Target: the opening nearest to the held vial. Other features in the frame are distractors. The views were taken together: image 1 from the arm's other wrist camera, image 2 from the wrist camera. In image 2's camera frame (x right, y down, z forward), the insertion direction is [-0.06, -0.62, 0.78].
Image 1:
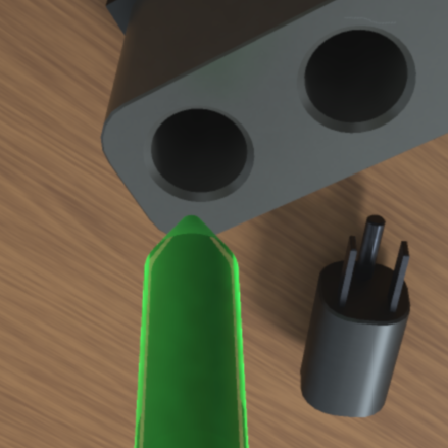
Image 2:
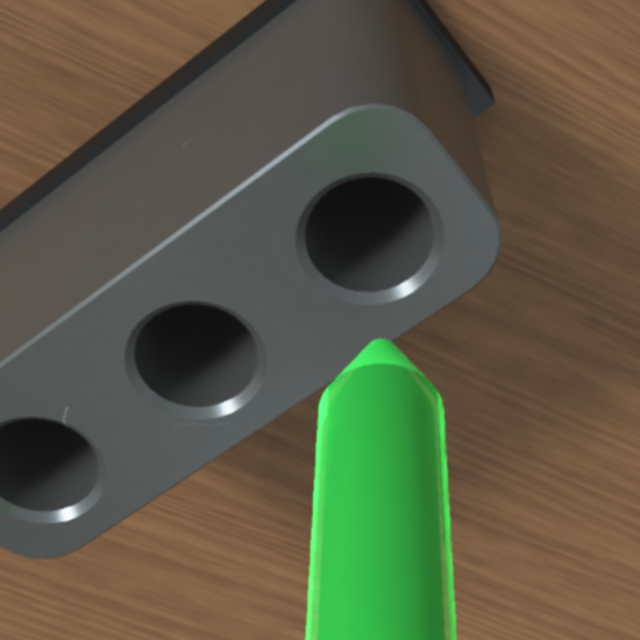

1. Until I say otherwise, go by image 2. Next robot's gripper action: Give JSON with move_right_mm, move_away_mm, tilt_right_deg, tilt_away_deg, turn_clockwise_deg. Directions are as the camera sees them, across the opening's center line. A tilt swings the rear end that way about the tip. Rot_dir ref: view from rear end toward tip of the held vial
{"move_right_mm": 0.1, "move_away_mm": -1.8, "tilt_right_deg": 3, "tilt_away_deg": -1, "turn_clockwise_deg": 0}
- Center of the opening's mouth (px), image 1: (198, 155)
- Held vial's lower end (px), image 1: (191, 224)
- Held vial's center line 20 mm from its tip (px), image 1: (191, 297)
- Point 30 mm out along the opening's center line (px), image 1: (188, 250)
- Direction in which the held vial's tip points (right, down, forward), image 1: [0.00, -0.63, 0.77]
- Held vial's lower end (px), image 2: (381, 350)
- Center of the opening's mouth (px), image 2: (370, 240)
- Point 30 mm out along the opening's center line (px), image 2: (382, 360)
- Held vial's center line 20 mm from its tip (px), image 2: (381, 449)
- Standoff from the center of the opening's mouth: 25.1 mm
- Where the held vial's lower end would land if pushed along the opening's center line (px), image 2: (370, 252)
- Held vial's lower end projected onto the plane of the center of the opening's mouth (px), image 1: (199, 146)
